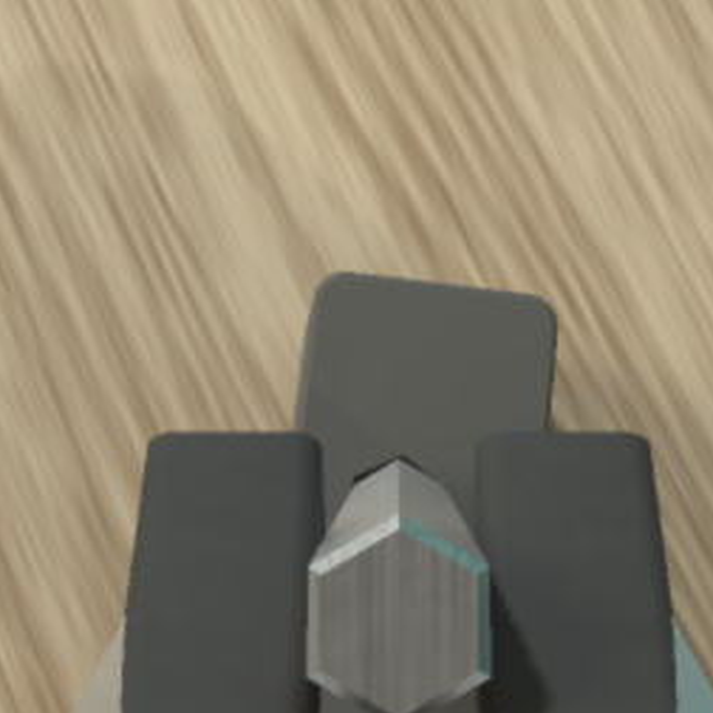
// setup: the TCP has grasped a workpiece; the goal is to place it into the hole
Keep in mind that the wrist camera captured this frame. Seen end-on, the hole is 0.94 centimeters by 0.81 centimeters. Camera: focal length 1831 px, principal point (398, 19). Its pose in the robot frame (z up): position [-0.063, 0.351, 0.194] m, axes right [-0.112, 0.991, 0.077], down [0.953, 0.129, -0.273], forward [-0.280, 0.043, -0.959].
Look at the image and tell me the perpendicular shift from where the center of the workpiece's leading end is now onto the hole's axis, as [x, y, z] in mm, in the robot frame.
[0.0, -0.1, 0.0]
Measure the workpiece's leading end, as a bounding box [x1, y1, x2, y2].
[361, 468, 436, 552]
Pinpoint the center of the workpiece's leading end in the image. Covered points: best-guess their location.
(398, 510)
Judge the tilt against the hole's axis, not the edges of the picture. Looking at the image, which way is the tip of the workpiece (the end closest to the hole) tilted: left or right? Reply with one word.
right
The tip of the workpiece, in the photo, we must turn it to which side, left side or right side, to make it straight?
left
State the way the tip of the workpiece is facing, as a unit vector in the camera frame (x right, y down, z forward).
[0.00, 0.21, 0.98]
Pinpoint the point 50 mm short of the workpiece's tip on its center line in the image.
(398, 556)
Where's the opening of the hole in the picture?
(397, 509)
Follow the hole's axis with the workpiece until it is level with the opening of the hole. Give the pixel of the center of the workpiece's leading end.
(398, 510)
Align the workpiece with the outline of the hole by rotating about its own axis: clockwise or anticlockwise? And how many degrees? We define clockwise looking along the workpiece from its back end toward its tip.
clockwise, 7 deg
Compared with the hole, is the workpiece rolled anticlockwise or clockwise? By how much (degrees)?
anticlockwise, 7 deg
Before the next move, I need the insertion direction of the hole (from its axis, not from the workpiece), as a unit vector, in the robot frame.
[0.00, 0.00, -1.00]
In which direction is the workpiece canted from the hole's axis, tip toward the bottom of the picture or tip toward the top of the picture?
up
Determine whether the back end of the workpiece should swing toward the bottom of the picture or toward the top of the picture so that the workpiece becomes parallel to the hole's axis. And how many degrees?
up, 4 deg
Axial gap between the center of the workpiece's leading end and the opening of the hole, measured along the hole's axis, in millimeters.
Unclear from nearly end-on: roughly 0 to 8 mm. A side view would settle it.
